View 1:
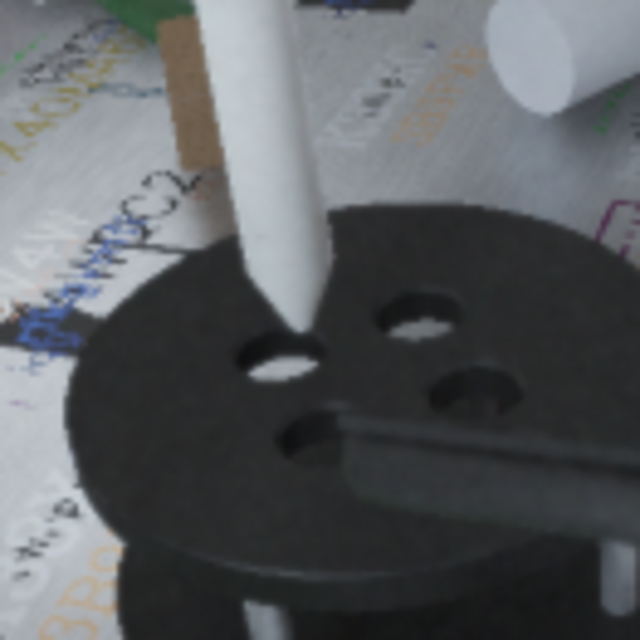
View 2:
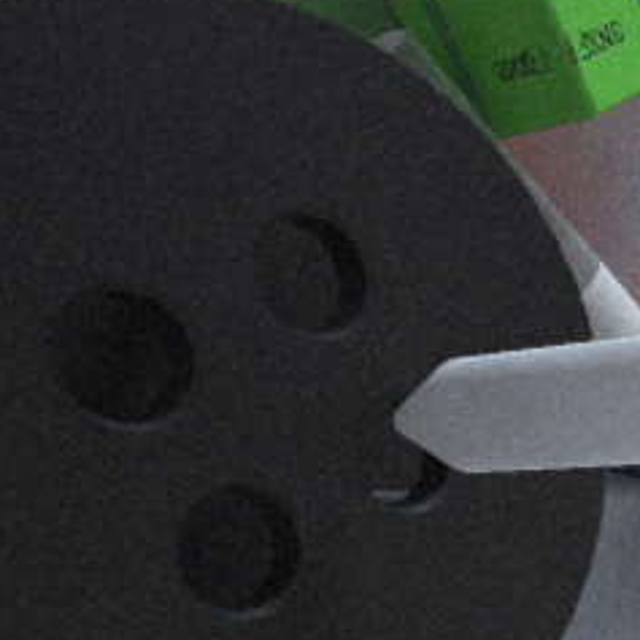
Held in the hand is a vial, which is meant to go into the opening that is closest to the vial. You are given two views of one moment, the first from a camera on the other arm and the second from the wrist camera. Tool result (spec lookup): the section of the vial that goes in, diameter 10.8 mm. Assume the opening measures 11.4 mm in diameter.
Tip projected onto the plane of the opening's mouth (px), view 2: (368, 422)
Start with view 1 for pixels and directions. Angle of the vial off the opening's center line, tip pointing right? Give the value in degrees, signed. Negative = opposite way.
2
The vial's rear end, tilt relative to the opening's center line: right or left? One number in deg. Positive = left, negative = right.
2
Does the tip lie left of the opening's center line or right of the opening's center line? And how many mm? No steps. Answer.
Right, 3 mm
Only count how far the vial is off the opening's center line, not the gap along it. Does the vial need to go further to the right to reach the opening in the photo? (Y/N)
N
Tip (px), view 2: (405, 420)
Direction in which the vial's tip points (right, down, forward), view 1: [0.07, 0.87, 0.49]
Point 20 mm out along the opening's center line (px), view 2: (536, 450)
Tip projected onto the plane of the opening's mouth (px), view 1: (308, 363)
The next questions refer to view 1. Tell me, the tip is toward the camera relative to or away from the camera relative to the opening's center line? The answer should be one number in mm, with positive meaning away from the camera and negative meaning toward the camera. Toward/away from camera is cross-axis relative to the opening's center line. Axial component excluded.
-4
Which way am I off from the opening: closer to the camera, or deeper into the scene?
Closer to the camera.
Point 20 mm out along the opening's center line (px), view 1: (259, 218)
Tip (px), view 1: (302, 324)
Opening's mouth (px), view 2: (408, 452)
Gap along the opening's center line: 6 mm
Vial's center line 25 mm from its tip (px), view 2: (585, 405)
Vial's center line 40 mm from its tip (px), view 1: (251, 42)
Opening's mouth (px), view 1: (280, 349)
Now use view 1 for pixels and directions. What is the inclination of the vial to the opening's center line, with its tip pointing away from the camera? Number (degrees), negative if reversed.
1
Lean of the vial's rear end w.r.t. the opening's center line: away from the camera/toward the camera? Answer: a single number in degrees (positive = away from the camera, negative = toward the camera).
-1
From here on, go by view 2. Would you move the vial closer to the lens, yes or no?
No
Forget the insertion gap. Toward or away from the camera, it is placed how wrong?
Too much toward the camera
